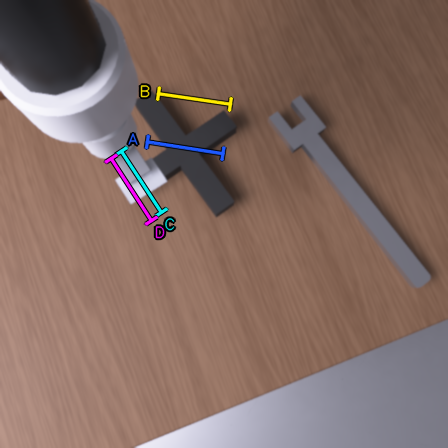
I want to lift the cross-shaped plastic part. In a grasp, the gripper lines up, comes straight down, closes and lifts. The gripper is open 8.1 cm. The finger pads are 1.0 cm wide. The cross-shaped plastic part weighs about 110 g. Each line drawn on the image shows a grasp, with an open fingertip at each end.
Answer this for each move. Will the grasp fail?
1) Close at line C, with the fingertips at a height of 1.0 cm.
No.
